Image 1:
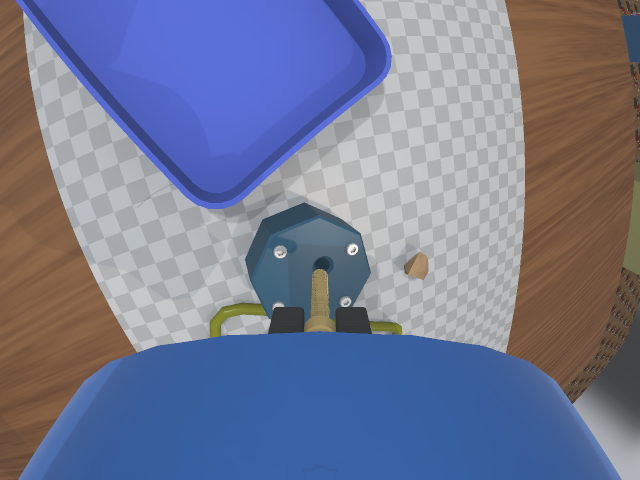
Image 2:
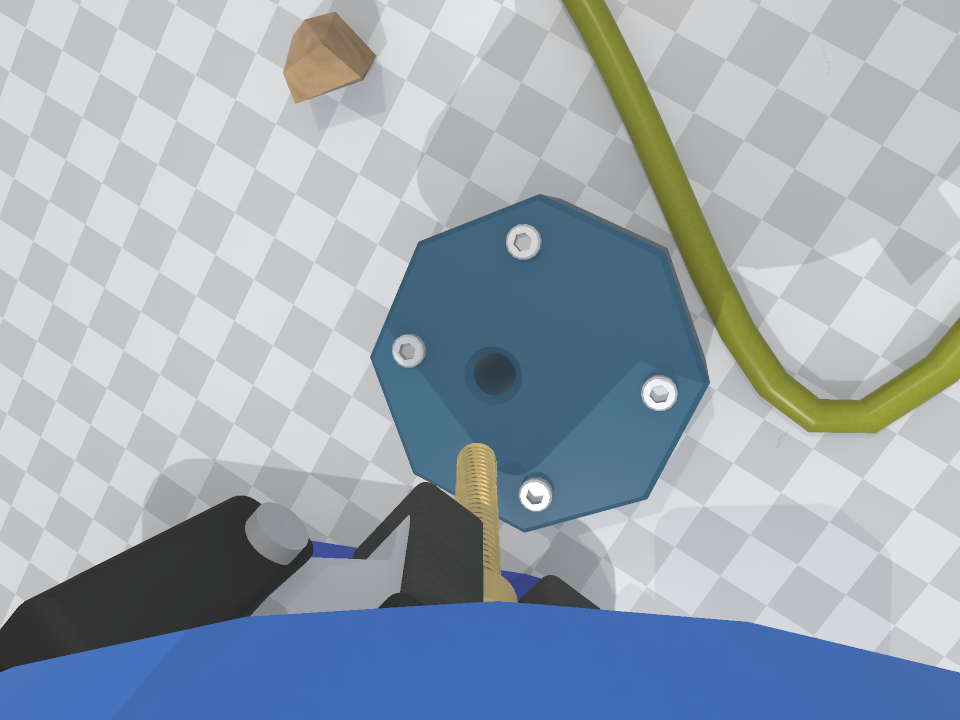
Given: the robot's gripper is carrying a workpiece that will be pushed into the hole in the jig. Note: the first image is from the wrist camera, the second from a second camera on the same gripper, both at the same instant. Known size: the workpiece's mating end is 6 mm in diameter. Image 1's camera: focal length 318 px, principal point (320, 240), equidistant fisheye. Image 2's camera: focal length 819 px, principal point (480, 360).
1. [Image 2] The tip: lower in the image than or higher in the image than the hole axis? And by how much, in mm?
Lower, 9 mm

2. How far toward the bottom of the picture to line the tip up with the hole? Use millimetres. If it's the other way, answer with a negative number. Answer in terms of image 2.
-9

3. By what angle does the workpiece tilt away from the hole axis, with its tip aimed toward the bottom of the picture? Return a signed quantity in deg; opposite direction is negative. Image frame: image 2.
-11

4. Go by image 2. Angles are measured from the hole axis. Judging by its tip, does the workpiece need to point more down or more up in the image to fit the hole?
down

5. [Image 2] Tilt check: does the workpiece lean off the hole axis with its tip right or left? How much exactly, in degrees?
Left, 13°

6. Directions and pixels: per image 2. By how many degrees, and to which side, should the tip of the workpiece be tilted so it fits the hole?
13° to the right
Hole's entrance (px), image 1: (323, 266)
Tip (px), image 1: (320, 275)
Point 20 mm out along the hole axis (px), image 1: (338, 286)
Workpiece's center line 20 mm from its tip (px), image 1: (320, 303)
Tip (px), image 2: (476, 459)
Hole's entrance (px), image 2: (493, 375)
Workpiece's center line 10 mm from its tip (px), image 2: (476, 493)
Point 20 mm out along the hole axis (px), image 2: (463, 399)
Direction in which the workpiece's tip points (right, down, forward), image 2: [0.00, -0.35, 0.94]
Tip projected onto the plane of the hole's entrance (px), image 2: (503, 429)
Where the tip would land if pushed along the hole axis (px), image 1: (306, 256)
